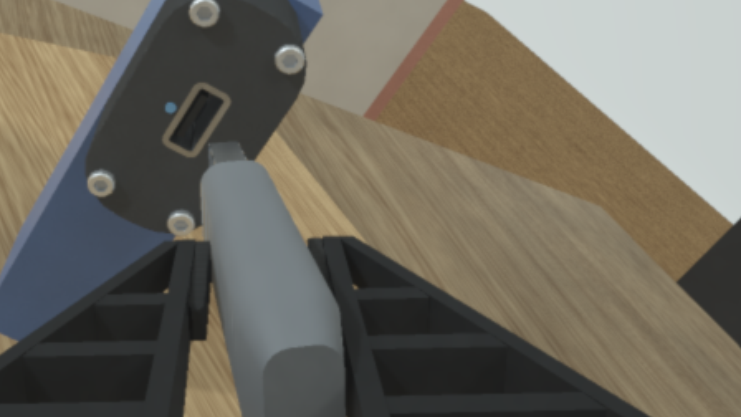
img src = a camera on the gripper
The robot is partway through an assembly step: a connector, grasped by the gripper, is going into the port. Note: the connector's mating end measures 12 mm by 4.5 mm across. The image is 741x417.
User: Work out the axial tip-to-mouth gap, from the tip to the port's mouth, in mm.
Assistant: 32

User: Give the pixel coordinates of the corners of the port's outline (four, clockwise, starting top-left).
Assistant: x=200, y=87, x=225, y=100, x=191, y=152, x=167, y=140

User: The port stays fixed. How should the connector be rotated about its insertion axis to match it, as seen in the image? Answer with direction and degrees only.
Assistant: clockwise 33 degrees

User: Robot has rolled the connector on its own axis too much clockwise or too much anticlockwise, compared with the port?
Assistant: anticlockwise

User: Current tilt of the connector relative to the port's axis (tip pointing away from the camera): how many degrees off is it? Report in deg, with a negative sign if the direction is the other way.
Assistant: 12

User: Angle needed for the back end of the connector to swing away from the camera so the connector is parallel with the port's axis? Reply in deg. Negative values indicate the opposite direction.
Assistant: 12

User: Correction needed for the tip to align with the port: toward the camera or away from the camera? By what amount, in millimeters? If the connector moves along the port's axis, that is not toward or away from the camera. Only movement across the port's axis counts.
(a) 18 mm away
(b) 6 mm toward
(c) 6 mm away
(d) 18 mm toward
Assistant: c

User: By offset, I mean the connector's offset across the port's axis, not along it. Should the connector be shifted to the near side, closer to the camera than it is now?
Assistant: No

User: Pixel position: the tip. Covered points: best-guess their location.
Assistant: x=225, y=181

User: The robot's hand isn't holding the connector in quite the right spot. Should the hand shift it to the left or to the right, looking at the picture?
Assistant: It should shift it to the left.

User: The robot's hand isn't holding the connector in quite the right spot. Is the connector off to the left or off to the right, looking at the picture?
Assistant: It's off to the right.

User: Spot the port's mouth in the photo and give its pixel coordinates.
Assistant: x=196, y=120

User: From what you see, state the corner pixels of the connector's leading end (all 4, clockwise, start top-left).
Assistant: x=207, y=143, x=238, y=140, x=242, y=218, x=212, y=221

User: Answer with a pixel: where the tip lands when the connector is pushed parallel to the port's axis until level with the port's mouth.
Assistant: x=228, y=91

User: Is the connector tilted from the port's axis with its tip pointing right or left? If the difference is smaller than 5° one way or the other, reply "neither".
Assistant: Left

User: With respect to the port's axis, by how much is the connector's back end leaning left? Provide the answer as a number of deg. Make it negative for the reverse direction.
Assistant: -7

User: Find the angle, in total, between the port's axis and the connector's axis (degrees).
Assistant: 14
